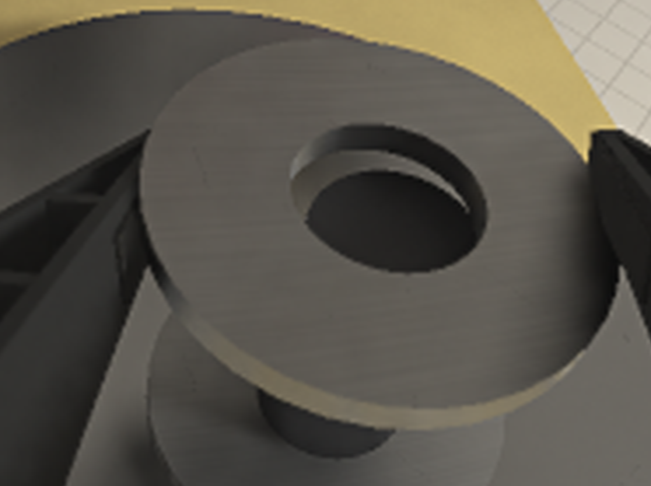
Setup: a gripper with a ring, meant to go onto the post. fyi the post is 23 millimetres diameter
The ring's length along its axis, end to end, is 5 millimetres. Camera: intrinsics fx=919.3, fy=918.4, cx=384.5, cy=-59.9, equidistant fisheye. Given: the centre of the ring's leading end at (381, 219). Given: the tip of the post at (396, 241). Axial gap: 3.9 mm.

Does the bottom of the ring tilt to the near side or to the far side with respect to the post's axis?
near side
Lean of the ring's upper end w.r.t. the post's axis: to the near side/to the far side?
far side
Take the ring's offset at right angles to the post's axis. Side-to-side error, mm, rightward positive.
-2.8 mm
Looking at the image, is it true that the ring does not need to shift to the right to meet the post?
No
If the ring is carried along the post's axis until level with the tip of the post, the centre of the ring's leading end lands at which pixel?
(373, 238)
